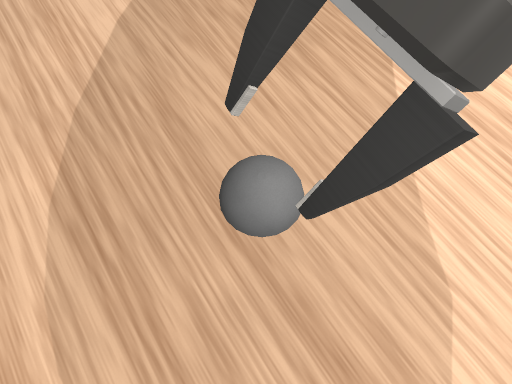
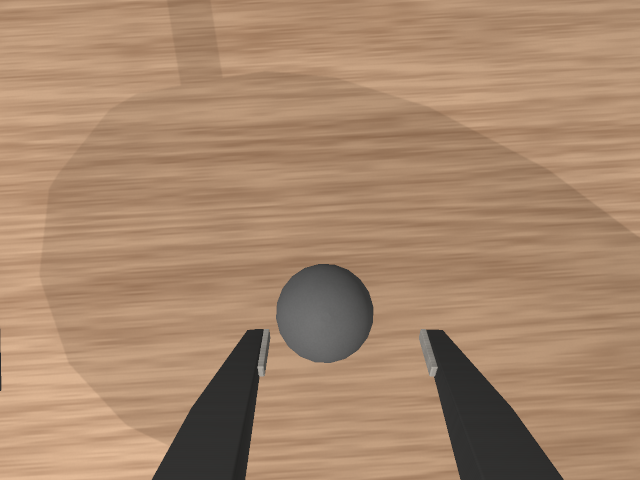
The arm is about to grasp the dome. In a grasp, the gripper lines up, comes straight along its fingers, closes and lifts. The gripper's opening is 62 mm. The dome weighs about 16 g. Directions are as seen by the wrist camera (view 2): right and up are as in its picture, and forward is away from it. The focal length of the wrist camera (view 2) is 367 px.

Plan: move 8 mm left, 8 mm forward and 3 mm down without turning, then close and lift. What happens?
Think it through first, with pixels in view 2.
Open fingertips: (254, 336) and (396, 336)
Their height above the table: 16 mm
Way in: clear.
The fingers overlap it by 5 mm from their tips.
They meet a corner or a slope.
That's too steep for friction to hold.
Answer: It slips out of the fingers as they lift.
